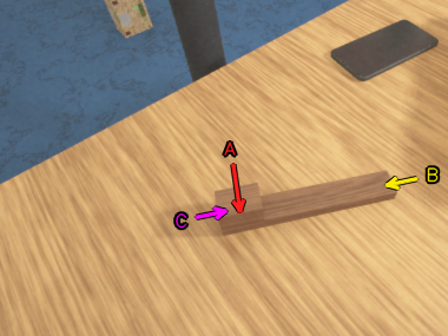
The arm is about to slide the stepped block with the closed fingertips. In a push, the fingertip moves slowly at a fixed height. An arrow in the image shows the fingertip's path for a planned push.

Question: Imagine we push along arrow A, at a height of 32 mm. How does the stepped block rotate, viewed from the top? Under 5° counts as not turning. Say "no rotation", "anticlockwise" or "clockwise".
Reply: anticlockwise
